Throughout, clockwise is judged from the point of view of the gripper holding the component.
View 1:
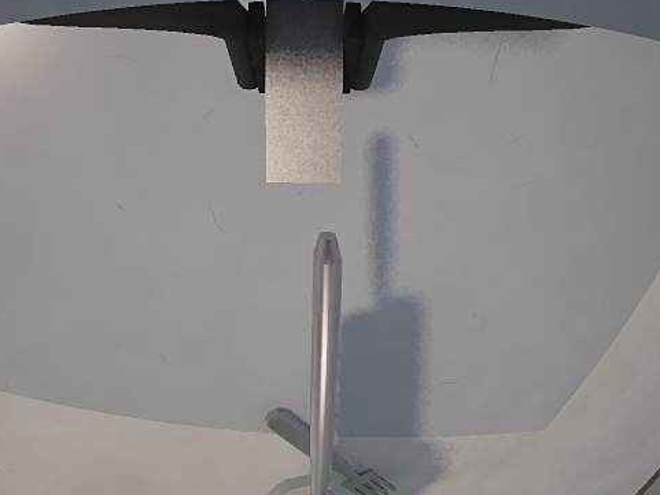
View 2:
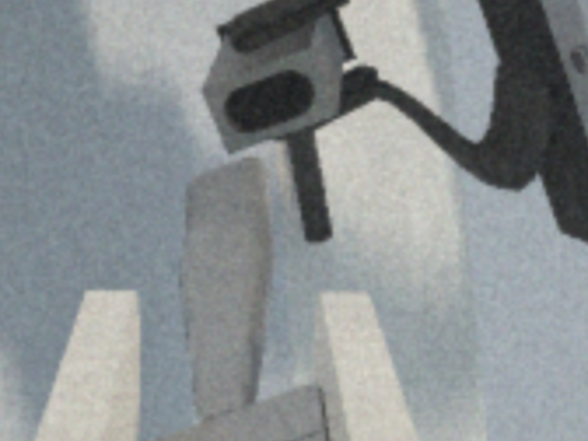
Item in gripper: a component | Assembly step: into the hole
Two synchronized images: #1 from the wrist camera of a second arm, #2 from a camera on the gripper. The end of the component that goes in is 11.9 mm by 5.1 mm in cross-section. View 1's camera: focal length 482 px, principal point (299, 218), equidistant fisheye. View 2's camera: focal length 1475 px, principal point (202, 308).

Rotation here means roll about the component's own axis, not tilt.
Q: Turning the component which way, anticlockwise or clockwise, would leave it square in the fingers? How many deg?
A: clockwise, 22 degrees
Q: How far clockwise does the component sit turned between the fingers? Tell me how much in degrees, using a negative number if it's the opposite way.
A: -22
